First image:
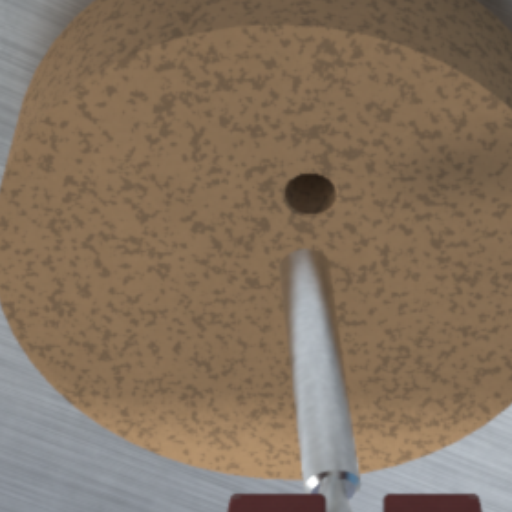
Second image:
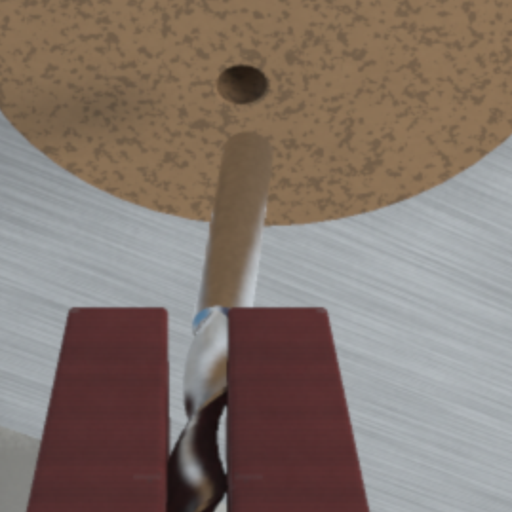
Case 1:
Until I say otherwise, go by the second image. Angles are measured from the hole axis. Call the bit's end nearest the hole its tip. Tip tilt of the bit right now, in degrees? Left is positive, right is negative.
-6°

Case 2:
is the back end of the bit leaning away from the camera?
no

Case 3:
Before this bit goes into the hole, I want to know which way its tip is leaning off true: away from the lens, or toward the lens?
Away from the lens
